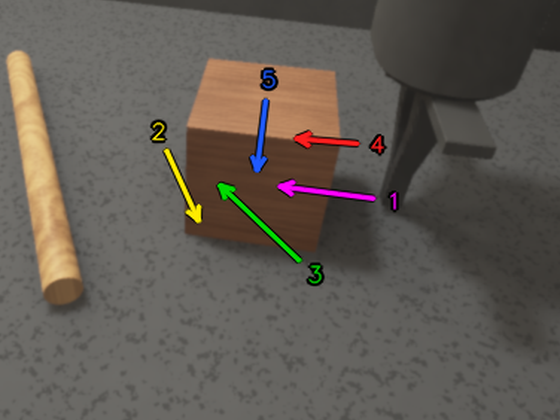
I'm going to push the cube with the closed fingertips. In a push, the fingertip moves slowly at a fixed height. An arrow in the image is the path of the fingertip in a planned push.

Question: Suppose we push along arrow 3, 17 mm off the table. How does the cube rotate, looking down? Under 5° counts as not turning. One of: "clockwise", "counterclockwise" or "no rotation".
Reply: clockwise
